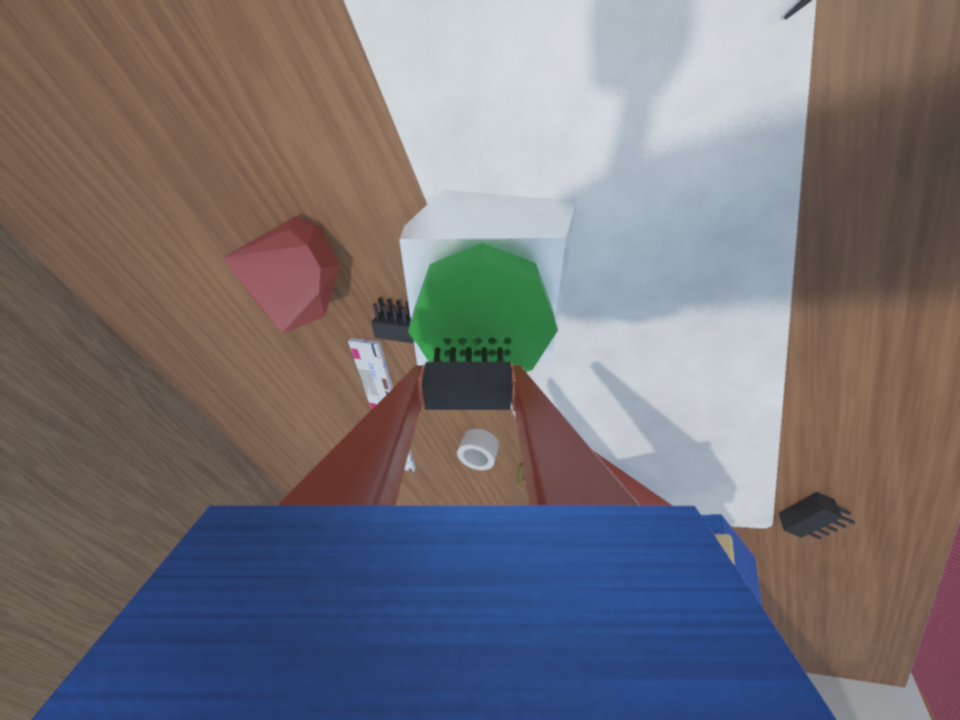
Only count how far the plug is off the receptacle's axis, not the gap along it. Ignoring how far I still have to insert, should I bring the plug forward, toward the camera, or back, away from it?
I should bring it back.

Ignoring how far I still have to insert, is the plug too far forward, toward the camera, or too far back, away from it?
It's too far forward.

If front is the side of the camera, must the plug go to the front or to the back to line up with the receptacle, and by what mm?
To the back, 1.5 mm.

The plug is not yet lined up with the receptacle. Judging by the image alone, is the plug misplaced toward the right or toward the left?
Toward the left

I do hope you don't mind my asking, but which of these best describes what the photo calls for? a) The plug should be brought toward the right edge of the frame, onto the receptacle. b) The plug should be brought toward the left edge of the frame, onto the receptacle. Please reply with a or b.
a
